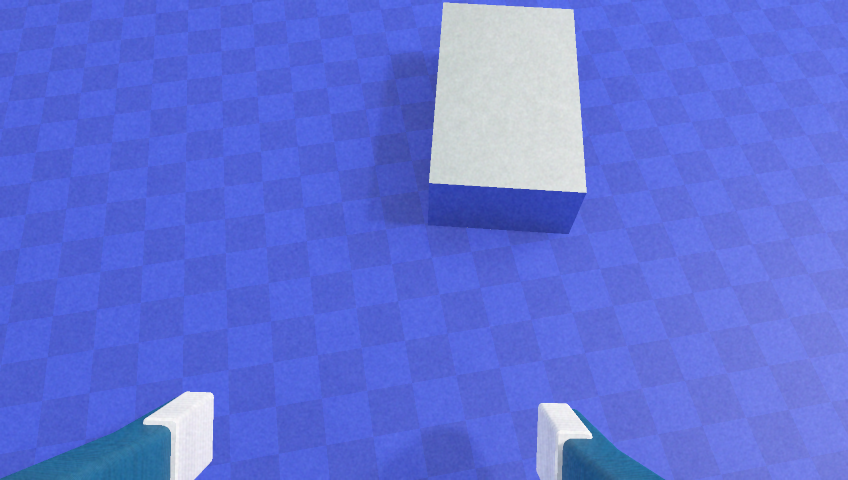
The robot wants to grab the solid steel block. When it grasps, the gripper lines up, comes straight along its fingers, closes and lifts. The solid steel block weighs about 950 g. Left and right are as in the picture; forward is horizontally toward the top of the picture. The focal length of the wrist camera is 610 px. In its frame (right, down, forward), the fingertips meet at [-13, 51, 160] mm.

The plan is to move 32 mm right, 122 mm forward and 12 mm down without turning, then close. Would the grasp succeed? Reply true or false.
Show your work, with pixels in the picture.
Open fingertips: [360, 103] and [586, 109]
Their height above the table: 16 mm
Way in: clear.
The fingers overlap it by 17 mm from their tips.
Width at the pads: 51 mm
Once gripped, the pads press on it head-on.
Weight: about 950 g
Center of mass: [503, 113]
The pads can hold that.
Answer: true
